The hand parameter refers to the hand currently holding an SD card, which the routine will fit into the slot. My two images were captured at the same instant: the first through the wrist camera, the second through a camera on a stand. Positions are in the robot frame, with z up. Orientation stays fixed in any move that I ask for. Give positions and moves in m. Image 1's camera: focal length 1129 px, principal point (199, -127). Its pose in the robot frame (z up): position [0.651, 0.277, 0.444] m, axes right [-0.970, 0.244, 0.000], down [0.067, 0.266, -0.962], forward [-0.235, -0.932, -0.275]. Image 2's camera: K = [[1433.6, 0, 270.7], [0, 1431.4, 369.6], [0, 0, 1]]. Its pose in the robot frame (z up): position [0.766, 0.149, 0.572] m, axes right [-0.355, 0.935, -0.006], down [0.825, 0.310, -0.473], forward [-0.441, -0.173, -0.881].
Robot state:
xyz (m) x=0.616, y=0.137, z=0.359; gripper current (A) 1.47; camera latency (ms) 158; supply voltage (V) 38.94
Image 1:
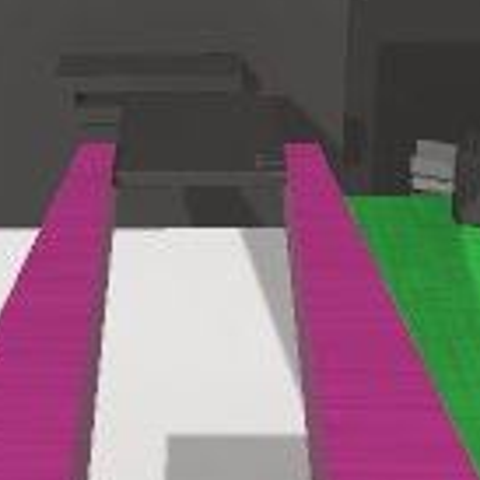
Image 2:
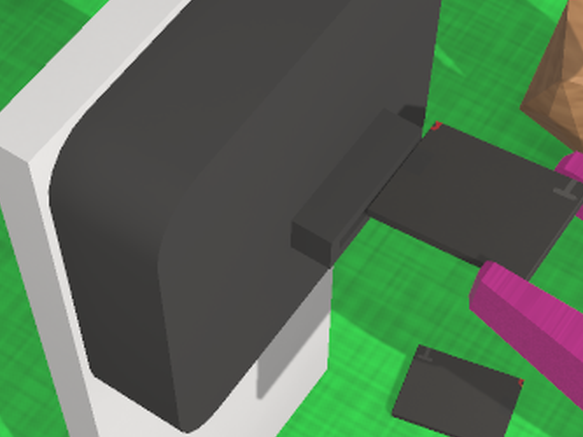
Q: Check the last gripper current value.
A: 1.47 A
